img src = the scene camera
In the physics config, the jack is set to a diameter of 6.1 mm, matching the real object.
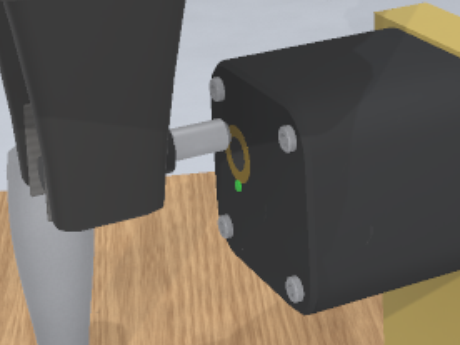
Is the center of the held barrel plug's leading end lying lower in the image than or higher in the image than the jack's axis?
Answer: Higher

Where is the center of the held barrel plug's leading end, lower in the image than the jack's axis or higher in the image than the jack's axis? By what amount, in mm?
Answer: 3.9 mm higher

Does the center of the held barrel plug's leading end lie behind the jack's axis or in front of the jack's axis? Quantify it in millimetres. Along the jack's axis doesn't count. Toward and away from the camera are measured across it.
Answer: 0.8 mm in front
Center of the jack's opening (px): (237, 154)
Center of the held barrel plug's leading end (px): (226, 133)
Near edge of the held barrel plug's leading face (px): (230, 132)
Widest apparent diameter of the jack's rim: 36 px
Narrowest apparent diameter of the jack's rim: 13 px
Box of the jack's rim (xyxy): [230, 136, 244, 171]
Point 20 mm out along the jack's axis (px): (127, 179)
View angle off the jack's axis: 69 degrees
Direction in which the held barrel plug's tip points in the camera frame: [0.88, -0.15, 0.45]
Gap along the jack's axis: 1.5 mm
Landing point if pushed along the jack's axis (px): (234, 131)
